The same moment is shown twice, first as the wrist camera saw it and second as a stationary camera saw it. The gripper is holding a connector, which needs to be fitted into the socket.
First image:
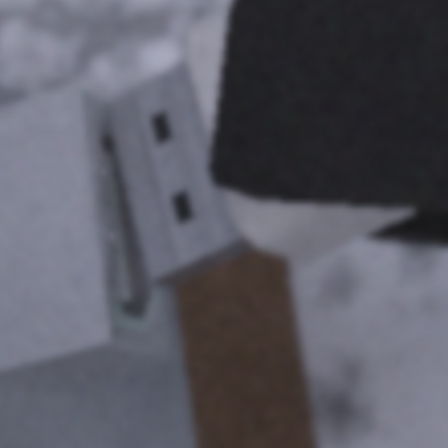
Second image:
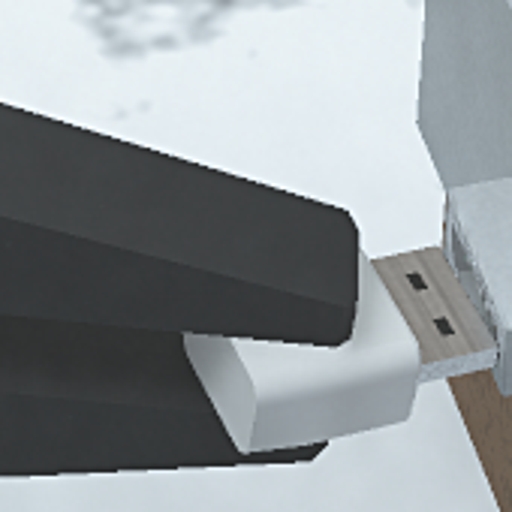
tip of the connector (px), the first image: [142, 197]
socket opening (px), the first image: [126, 222]
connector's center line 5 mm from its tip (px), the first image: [198, 169]
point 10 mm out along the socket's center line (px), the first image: [251, 186]
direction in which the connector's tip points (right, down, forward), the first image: [-0.80, 0.42, 0.43]
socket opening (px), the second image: [473, 292]
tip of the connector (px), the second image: [466, 311]
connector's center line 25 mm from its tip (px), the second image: [228, 365]
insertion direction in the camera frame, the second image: [0.95, -0.16, 0.26]
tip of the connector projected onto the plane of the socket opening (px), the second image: [478, 308]
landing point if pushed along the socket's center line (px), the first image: [127, 202]
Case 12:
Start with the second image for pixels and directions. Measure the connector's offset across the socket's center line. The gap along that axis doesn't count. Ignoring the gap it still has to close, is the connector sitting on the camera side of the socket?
Yes
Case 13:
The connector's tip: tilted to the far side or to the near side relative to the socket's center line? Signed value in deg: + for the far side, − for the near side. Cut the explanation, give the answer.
+10
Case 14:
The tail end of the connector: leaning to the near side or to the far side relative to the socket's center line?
near side
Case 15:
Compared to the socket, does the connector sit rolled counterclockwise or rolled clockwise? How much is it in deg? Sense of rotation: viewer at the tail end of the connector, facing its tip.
0°
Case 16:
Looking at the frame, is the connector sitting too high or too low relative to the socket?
Too low
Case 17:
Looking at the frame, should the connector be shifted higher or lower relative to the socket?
Higher
